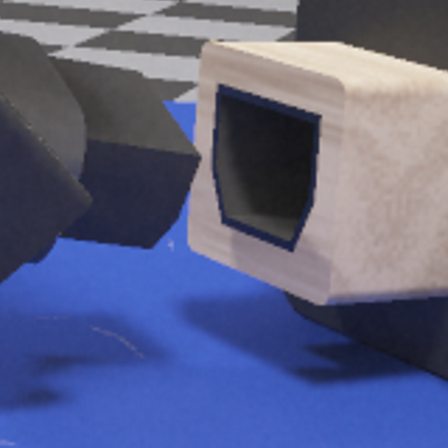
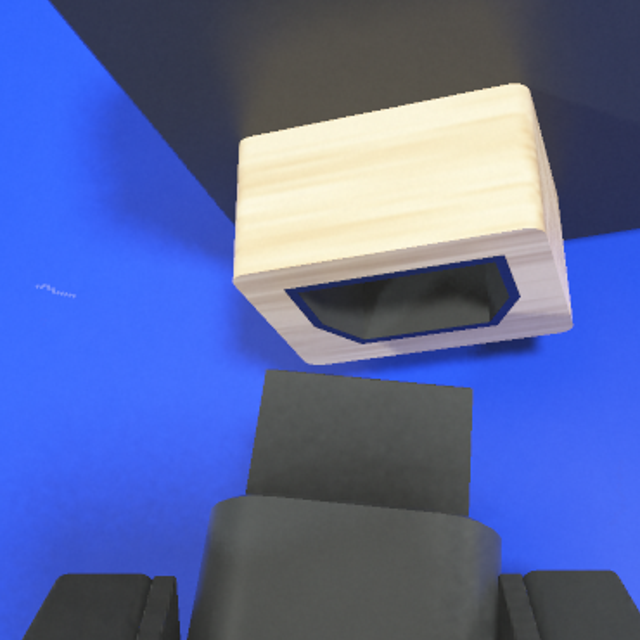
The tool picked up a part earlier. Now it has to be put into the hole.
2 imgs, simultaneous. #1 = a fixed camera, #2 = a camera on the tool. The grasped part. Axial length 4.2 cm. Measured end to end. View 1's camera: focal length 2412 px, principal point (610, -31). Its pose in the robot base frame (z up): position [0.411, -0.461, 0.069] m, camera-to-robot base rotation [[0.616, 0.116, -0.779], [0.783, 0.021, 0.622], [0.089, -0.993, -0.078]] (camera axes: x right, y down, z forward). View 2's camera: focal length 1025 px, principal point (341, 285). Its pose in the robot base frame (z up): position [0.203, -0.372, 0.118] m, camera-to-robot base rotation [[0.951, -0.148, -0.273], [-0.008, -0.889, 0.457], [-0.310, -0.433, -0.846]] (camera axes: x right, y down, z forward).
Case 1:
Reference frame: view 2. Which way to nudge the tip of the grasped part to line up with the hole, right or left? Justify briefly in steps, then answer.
Tip at (367, 408), hole at (410, 305)
Gap along the axis ≈ 10.9 mm
Pushed straight in, it lands at (365, 313)
Its miss has a component of 45.6 px left
Scale that way ≈ 9.32 px/mm
Offset = 45.6 / 9.32 = 4.9 mm
Final answer: right
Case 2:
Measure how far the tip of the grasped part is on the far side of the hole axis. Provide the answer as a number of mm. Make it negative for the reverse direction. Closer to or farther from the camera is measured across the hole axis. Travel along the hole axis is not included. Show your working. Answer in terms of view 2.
View 2: tip at (367, 408), hole at (410, 305)
View 1: tip at (152, 165), hole at (262, 168)
Let g be the gap along the axis, d the offset away from view 2's camera, and s the offset to the right in view 2
s ≈ -4.9 mm
In view 2 it looks 10.4 mm out along the axis: 0.9 g + 0.44 d + 0.01 s = 10.4
In view 1 it looks -0.7 mm across the axis (down is positive): 0.9 d + 0.44 s = -0.7
Solving: g = 10.8 mm, d = 1.6 mm
Final answer: 1.6
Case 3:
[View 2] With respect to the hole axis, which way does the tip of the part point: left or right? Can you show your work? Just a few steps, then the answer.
Tip at (367, 408)
20 mm back along its center line: (348, 600)
If it were straight, that would be at (371, 608)
The difference has a component of 21.9 px left
At about 10.7 px/mm, that's 21.9 / 10.7 = 2.0 mm
Its back end leans asin(2.0 / 20) = 6° that way, so its tip points right
Final answer: right
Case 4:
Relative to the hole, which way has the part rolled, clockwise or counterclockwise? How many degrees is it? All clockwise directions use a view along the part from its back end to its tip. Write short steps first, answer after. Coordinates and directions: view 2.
Across its tip, its midline runs from (269, 399) to (465, 417)
Matched to the hole, that would run from (275, 413) to (464, 402)
So it's rolled about 18° clockwise
Final answer: 18° clockwise
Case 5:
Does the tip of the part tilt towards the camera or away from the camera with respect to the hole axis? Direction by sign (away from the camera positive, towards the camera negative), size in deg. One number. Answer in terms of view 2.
8
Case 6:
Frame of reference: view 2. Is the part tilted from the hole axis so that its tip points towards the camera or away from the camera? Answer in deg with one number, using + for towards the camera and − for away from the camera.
-8
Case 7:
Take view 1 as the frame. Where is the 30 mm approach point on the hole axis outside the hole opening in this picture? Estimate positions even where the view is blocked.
(9, 177)
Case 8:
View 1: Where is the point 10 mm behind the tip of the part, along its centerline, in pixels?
(68, 153)
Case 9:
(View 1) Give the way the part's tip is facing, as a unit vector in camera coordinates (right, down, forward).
[0.80, 0.18, 0.57]
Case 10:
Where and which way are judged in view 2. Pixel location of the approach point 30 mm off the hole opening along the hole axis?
(423, 594)
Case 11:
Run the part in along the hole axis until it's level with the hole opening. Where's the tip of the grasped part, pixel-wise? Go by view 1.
(239, 162)
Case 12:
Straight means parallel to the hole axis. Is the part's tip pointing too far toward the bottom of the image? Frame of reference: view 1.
Yes
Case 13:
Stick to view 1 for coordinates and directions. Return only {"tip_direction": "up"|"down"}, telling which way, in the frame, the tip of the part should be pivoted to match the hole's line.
{"tip_direction": "up"}
